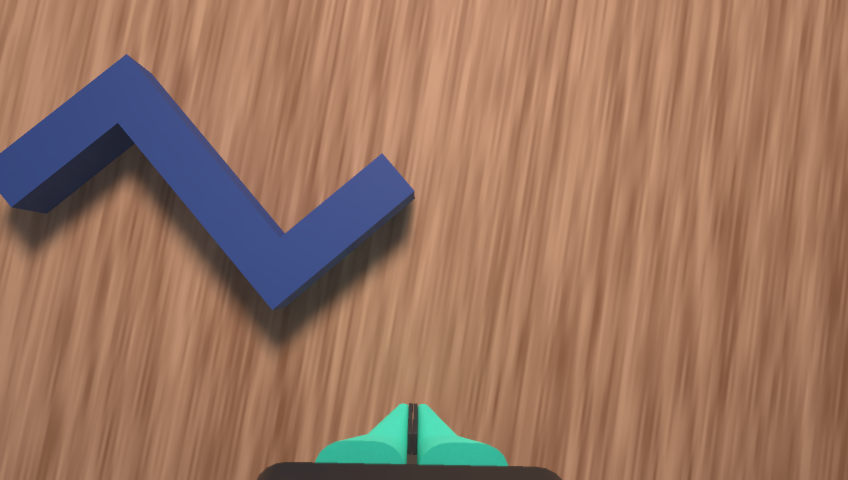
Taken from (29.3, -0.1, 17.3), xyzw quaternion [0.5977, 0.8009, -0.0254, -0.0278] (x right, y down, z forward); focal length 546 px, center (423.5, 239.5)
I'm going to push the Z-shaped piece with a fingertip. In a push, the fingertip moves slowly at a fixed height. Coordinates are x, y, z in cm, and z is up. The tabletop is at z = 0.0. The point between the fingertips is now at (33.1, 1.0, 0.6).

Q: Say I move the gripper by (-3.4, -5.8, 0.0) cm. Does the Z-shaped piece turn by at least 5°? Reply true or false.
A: false

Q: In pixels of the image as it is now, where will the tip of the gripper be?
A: (262, 247)
